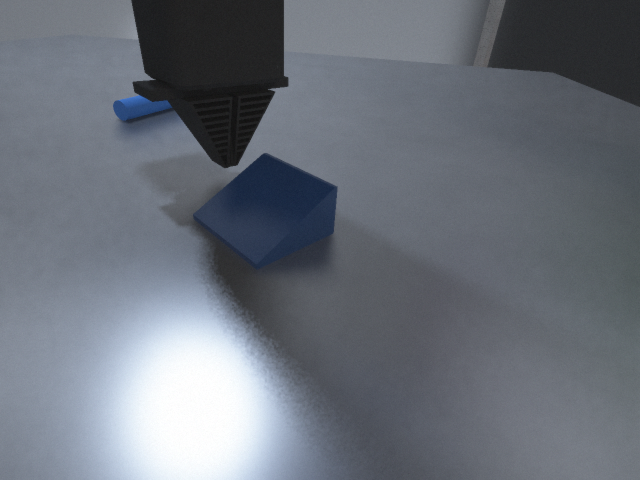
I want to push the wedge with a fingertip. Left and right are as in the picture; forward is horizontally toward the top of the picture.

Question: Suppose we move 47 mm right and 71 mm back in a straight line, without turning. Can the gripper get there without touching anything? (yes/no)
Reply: no
